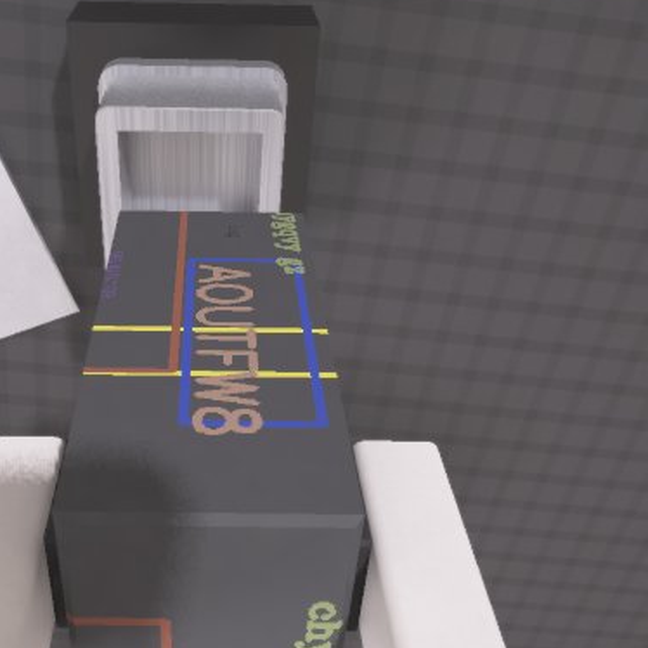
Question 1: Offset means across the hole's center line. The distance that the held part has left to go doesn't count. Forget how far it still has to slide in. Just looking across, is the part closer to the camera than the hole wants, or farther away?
closer
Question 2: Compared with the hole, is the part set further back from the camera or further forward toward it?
Further forward
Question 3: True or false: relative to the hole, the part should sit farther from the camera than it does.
True
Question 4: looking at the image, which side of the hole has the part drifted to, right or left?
right
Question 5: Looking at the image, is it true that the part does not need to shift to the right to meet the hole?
Yes
